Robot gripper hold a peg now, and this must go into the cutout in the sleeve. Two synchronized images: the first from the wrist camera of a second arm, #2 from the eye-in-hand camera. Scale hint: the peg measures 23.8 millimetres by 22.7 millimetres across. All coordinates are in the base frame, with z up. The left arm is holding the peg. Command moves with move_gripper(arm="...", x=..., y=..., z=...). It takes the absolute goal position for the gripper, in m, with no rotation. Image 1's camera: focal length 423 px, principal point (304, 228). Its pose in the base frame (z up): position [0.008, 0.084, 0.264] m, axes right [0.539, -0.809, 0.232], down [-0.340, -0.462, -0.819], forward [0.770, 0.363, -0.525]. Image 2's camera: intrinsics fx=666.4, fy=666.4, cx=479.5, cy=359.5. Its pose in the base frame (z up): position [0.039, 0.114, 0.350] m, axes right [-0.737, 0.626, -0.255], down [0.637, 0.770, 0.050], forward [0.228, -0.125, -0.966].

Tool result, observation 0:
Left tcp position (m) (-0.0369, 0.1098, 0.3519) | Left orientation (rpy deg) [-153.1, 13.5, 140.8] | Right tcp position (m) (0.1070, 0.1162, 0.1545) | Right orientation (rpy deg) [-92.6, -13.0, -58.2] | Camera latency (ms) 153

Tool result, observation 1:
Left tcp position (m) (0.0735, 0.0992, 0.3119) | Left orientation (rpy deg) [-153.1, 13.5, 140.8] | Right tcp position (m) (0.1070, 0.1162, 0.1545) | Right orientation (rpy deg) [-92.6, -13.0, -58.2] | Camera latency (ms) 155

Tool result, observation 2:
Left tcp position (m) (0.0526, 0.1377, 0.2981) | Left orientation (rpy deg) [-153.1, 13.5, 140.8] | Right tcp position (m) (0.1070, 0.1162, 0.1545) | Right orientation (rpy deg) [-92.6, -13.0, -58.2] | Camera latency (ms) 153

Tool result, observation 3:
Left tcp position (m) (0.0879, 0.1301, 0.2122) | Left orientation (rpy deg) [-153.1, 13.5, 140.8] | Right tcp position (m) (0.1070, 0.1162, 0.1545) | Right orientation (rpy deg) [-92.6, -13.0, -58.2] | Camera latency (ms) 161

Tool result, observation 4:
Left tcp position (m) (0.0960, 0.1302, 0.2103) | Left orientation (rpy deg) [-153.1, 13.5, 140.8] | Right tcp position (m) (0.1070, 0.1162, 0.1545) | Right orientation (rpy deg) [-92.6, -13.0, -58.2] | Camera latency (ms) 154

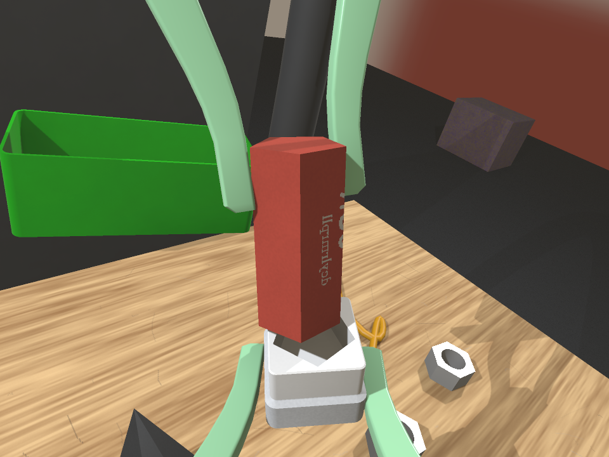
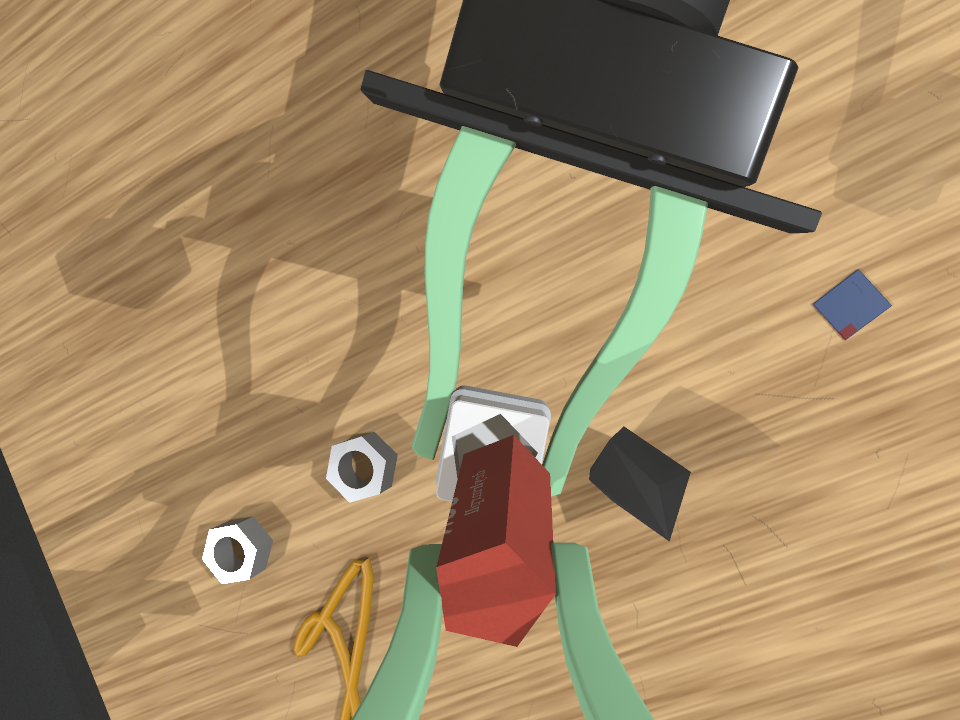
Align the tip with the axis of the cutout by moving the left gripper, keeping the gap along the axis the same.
move_gripper(arm="left", x=0.0956, y=0.1249, z=0.2111)

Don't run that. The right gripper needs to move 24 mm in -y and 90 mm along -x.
move_gripper(arm="right", x=0.0170, y=0.0922, z=0.1545)
